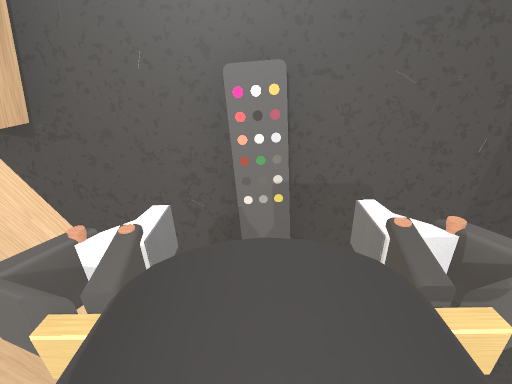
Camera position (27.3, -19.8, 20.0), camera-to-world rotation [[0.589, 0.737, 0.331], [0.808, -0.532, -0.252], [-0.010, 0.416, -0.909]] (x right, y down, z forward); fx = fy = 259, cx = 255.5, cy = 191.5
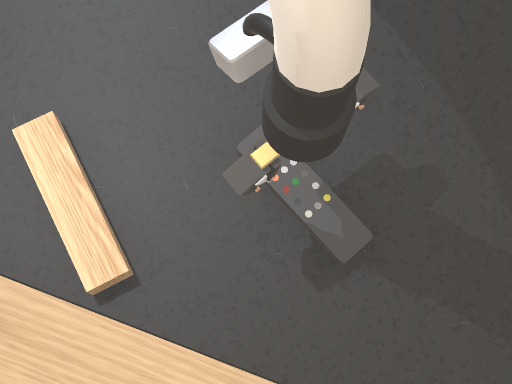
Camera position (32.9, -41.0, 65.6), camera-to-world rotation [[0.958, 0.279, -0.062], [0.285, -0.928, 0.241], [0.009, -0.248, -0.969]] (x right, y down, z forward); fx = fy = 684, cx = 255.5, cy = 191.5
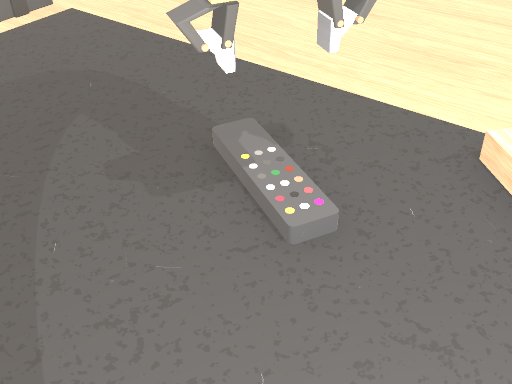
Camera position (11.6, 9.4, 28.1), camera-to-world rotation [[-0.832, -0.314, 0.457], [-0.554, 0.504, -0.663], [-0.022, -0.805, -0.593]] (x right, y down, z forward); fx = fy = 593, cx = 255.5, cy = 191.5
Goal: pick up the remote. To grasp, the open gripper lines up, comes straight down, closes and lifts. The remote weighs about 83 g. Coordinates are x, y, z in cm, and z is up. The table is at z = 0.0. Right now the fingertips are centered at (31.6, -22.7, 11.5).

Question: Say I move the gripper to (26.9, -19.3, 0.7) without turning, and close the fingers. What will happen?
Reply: It's held firmly, and lifts cleanly.

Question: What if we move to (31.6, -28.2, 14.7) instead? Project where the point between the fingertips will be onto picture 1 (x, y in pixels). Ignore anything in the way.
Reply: (126, 361)

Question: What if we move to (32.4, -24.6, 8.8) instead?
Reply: (239, 225)

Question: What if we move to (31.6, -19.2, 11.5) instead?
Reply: (344, 174)
